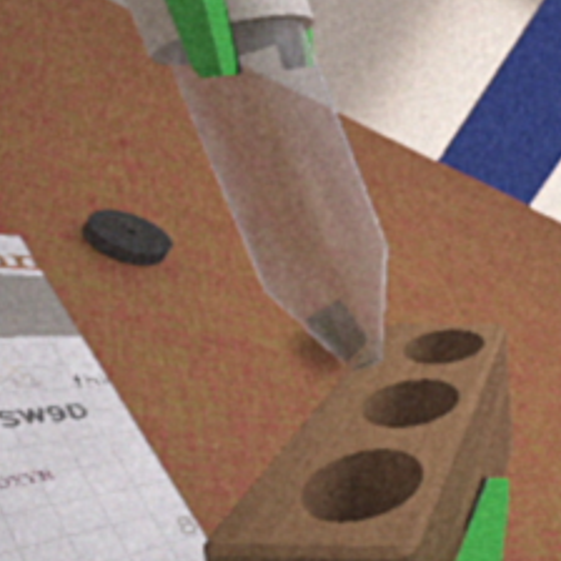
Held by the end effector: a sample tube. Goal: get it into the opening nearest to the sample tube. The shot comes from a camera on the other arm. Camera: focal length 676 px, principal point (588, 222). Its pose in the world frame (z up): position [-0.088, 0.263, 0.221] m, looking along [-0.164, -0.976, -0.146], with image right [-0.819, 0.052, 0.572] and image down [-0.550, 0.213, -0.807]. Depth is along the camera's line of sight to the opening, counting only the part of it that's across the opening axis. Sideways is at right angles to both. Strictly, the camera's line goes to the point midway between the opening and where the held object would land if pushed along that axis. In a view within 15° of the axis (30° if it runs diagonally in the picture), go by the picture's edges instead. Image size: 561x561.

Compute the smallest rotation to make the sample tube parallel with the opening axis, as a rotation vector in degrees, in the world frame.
[-4, -16, 4]
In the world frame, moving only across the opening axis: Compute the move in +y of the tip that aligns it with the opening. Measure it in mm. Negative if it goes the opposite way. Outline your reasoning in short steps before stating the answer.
Move right ≈ -3.6 mm, along [-0.76, -0.31, 0.57]
Move away from the camera ≈ 0.0 mm, along [0.27, -0.95, -0.15]
y: -3.6 × -0.31 + 0.0 × -0.95 = 1.1 mm
Final answer: 1.1
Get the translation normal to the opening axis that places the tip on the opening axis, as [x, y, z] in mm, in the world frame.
[2.7, 1.1, -2.1]
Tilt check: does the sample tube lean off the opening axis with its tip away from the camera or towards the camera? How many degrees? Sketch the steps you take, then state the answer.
If it were straight, the sample tube would be seen about 65° from end-on
It's seen about 75° from end-on
Its back end leans 75 - 65 = 10° away from the camera, so its tip points towards the camera
Final answer: 10° towards
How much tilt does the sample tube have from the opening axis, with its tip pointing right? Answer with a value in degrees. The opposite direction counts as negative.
14
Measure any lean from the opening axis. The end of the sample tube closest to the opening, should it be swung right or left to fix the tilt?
It should be swung left.
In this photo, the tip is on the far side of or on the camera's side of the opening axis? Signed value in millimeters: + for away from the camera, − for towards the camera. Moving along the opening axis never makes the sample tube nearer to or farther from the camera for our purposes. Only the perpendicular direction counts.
0.0
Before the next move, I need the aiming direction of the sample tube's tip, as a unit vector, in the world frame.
[-0.79, 0.05, -0.61]
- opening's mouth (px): (363, 482)
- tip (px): (367, 365)
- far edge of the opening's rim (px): (360, 451)
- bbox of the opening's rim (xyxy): [300, 448, 423, 522]
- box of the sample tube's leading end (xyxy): [352, 358, 381, 372]
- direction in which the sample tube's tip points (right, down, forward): [0.31, 0.94, 0.17]
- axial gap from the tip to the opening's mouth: 28.6 mm
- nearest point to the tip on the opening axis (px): (349, 368)
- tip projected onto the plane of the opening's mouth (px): (380, 478)
